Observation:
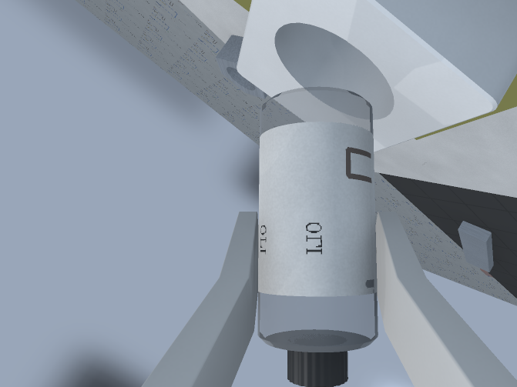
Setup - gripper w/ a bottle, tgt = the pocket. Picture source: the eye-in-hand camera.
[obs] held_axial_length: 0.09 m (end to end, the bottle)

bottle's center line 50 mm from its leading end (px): (316, 251)
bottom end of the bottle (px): (315, 107)
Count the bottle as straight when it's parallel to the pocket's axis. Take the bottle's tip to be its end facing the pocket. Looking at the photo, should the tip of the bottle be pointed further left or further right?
It should be pointed further right.
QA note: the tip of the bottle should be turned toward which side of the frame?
Right
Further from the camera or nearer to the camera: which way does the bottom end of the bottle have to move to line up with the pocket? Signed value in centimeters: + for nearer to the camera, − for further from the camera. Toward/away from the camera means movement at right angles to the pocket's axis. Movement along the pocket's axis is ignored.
-0.04
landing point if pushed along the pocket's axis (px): (335, 78)
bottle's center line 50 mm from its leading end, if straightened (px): (236, 227)
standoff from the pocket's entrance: 1.30 cm
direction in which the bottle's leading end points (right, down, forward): [0.00, -0.99, 0.12]
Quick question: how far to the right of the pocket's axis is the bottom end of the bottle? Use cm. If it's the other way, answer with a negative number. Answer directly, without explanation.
0.12
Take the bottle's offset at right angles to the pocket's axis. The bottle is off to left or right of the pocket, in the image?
Right
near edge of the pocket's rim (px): (352, 45)
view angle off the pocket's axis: 64 degrees
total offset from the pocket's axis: 0.12 cm
